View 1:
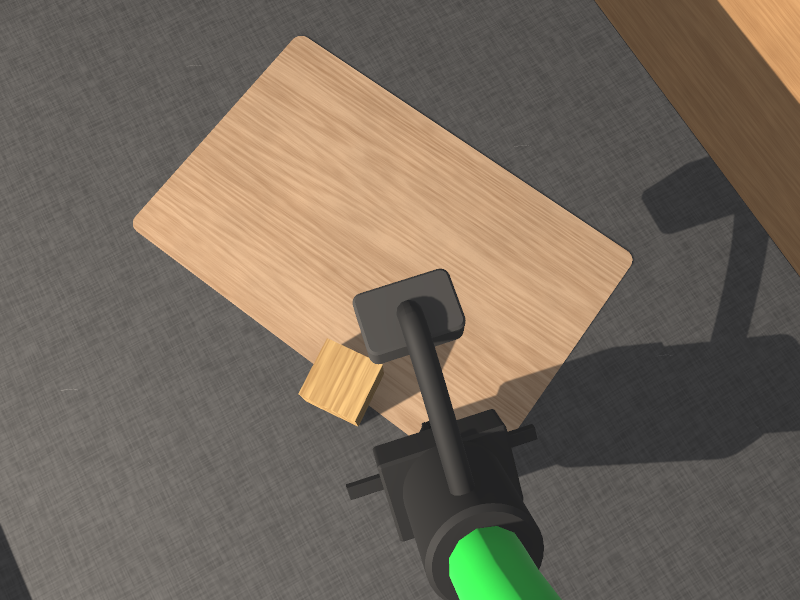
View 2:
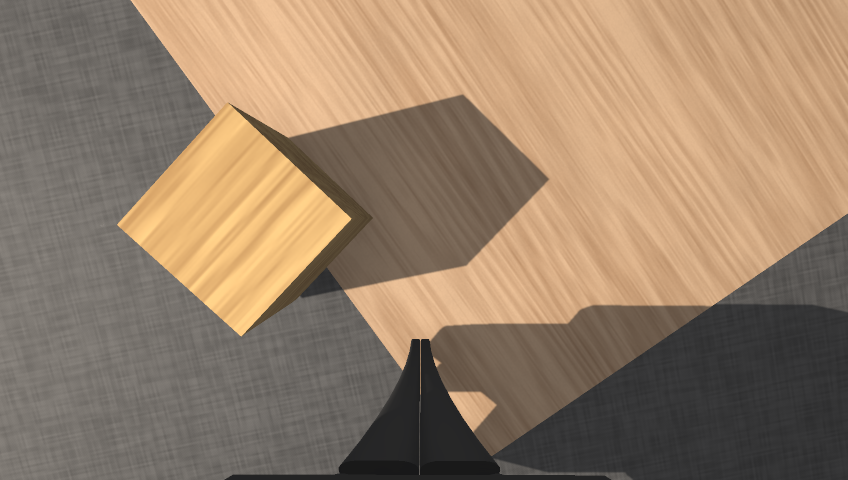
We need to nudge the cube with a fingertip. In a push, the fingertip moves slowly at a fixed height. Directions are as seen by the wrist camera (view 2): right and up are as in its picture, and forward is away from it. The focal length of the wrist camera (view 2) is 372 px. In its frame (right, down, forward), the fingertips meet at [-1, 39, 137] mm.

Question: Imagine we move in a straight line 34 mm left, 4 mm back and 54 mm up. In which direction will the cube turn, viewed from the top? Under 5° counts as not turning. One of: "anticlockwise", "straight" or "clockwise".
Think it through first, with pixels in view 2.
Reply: The push goes from [420, 345] to [324, 198].
In view 2, it goes mostly up.
The center of mass is at [268, 220]. Projected to the push's height, it's at [287, 220].
The push's line passes right of the center of mass.
Pushing up, right of the center of mass, turns it counterclockwise.
Answer: anticlockwise

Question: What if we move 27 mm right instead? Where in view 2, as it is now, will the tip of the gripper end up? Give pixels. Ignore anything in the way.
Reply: [494, 345]

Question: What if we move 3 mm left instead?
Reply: [412, 345]

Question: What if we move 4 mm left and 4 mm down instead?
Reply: [408, 357]
